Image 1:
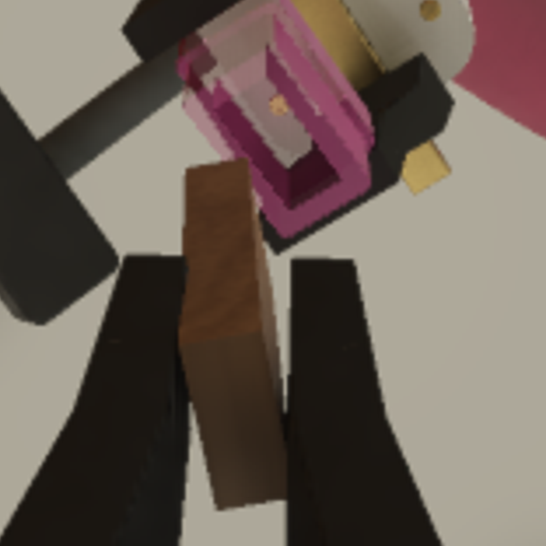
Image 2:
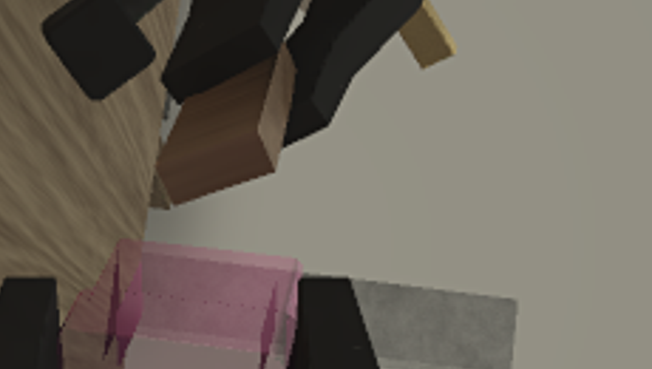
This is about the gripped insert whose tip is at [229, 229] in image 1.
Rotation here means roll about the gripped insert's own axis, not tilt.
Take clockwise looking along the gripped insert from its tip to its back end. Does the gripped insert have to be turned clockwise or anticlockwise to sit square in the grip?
Anticlockwise
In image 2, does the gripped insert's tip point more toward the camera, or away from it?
Toward
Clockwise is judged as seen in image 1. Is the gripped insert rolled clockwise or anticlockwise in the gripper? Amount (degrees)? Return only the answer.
Anticlockwise, 11°
